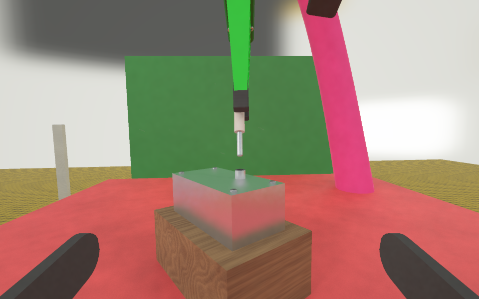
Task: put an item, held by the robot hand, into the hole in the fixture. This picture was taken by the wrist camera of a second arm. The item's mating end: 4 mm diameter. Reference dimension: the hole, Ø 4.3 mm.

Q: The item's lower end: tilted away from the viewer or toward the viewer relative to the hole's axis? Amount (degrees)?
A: Can't tell exactly from this view: probably between 45° toward and 16° toward. A closer look or another angle would help.
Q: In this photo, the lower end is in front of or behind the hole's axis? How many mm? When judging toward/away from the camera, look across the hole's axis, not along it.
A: Hard to tell from this view: probably between 14.0 mm in front and 3.0 mm behind. I'd look again from closer, or from another side.
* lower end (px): (239, 156)
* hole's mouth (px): (240, 169)
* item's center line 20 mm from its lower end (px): (239, 129)
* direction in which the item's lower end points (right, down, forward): [0.01, 0.96, -0.27]
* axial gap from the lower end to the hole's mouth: 9.7 mm
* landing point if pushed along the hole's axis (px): (240, 169)
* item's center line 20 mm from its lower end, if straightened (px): (239, 127)
